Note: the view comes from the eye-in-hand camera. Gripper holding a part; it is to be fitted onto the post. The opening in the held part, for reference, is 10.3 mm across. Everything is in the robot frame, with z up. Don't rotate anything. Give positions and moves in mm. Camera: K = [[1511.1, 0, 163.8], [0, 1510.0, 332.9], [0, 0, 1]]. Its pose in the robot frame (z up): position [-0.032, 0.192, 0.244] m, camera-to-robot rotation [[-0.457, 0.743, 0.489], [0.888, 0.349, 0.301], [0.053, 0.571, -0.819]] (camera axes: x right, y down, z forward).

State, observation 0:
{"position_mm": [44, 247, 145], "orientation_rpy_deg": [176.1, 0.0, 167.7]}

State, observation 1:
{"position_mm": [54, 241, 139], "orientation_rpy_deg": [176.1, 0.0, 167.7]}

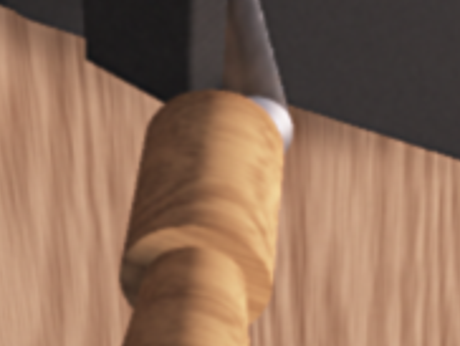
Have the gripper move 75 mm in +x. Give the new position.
[129, 241, 139]

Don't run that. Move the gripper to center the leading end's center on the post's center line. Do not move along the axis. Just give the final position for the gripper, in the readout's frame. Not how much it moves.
[53, 246, 139]

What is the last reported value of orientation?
[176.1, 0.0, 167.7]

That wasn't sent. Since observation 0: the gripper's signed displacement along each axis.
[10, -6, -6]

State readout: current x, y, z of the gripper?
[54, 241, 139]
